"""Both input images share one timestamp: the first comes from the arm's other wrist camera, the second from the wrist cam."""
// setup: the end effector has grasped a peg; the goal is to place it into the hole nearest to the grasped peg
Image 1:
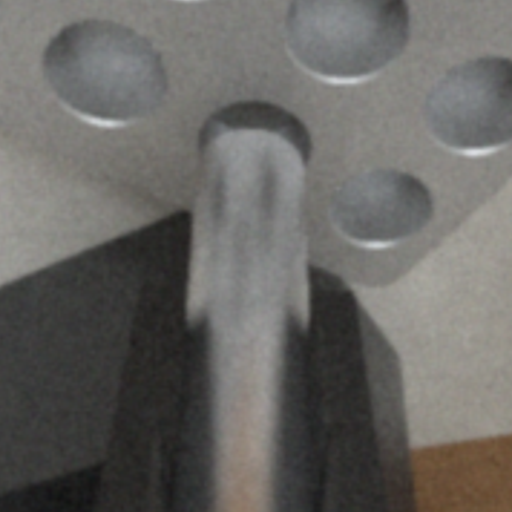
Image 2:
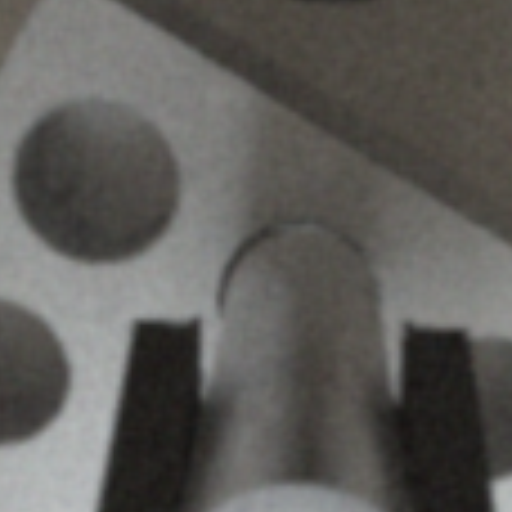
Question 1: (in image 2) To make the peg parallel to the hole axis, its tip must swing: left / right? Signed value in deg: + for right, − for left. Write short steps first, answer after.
Tip at (302, 305)
50 mm back along its center line: (299, 452)
If it were straight, that would be at (299, 452)
The difference has a component of 0.0 px right
At about 10.21 px/mm, that's 0.0 / 10.21 = 0.0 mm
Its back end leans asin(0.0 / 50) = 0° that way
=> 0
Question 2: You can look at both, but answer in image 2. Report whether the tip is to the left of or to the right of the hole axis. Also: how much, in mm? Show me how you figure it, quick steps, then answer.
Tip at (302, 305), hole at (298, 300)
Gap along the axis ≈ 5.4 mm
Pushed straight in, it lands at (302, 294)
Its miss has a component of 4.0 px right
Scale that way ≈ 7.38 px/mm
Offset = 4.0 / 7.38 = 0.5 mm
=> 0.5 mm right
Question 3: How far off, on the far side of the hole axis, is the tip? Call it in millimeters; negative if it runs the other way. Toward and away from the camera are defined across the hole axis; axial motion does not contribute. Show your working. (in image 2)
Image 2: tip at (302, 305), hole at (298, 300)
Image 1: tip at (250, 171), hole at (254, 148)
Let g be the gap along the axis, d the offset away from image 2's camera, and s the offset to the right in image 2
s ≈ 0.5 mm
In image 2 it looks 0.6 mm out along the axis: 0.28 g + 0.96 d = 0.6
In image 1 it looks 4.3 mm out along the axis: 0.65 g - 0.76 d - 0.01 s = 4.3
Solving: g = 5.5 mm, d = -1.0 mm
=> -1.0
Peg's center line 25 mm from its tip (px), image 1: (248, 268)
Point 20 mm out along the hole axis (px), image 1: (252, 222)
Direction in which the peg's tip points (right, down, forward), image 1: [-0.02, -0.79, 0.61]
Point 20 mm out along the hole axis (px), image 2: (297, 347)
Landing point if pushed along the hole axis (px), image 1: (251, 152)
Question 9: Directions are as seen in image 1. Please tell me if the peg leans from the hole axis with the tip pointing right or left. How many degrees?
0°
